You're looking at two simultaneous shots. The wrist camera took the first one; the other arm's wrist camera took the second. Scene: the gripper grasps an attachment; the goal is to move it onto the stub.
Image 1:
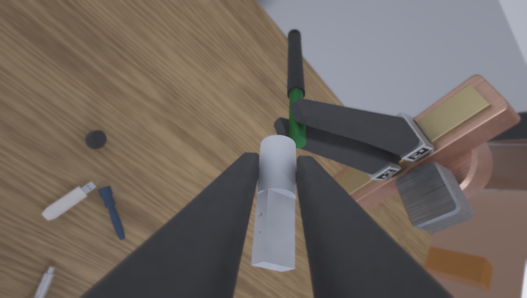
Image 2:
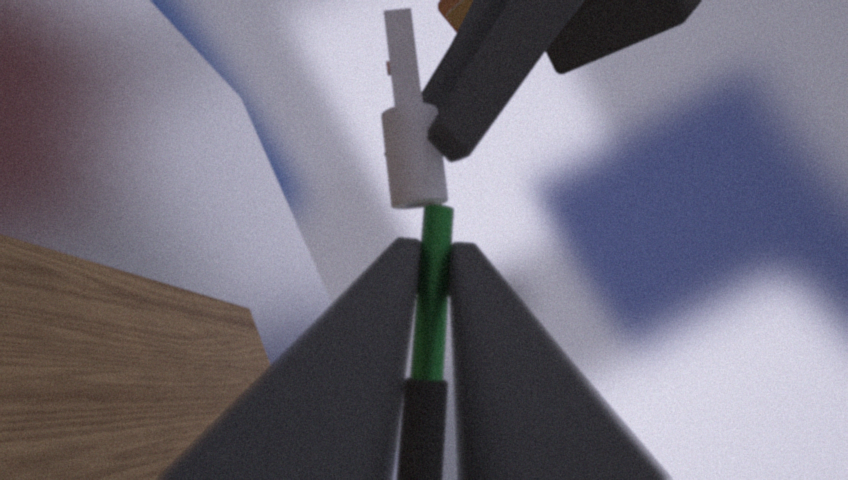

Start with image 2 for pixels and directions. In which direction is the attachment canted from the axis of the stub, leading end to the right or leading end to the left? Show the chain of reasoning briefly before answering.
Leading end at (420, 204)
30 mm back along its center line: (406, 92)
If it were straight, that would be at (428, 99)
The difference has a component of 21.8 px to the left
At about 3.74 px/mm, that's 21.8 / 3.74 = 5.8 mm
Its rear end leans asin(5.8 / 30) = 11° that way, so its leading end points to the right
So: Right

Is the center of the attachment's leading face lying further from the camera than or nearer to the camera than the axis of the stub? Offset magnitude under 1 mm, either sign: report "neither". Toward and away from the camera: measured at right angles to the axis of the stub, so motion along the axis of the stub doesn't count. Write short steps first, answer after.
Image 2: leading end at (420, 204), stub at (438, 208)
Image 1: leading end at (278, 145), stub at (297, 142)
Let g be the gap along the axis, d the offset away from image 2's camera, and s the offset to the right in image 2
s ≈ -4.7 mm
In image 2 it looks 0.7 mm out along the axis: 0.96 g - 0.28 d - 0.01 s = 0.7
In image 1 it looks -8.3 mm across the axis (right is positive): -0.75 d + 0.66 s = -8.3
Solving: g = 2.7 mm, d = 6.9 mm
So: Further

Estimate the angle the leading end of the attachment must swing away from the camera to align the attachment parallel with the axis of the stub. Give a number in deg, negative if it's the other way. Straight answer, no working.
-8
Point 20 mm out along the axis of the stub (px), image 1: (298, 175)
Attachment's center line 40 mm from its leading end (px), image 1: (274, 239)
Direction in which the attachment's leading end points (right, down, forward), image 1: [0.05, -0.82, 0.58]
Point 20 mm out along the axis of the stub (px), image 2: (444, 132)
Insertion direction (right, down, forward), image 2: [-0.07, 0.97, -0.23]
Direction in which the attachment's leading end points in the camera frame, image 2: [0.12, 0.99, -0.08]
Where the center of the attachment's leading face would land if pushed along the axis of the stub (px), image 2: (419, 214)
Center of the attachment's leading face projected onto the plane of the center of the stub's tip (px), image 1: (278, 140)

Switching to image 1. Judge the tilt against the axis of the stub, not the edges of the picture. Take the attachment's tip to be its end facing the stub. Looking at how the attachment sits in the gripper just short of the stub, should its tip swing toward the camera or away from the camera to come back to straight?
Its tip should swing 14° away from the camera.
